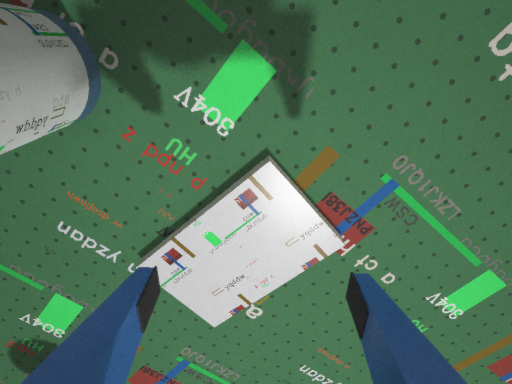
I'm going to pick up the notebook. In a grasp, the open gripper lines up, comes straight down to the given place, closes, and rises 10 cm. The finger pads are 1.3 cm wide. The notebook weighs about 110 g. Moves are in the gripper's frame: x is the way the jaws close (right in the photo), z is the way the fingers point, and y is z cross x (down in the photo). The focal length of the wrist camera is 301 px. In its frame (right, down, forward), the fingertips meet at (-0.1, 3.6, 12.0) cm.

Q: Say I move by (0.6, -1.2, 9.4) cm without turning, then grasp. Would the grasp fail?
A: Yes

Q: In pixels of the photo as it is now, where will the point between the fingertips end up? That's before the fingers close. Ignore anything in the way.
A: (265, 166)

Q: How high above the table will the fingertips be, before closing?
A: 0.8 cm

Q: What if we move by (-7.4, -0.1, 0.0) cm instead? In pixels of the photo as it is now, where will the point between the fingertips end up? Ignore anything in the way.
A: (67, 274)

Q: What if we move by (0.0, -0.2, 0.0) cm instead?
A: (253, 278)
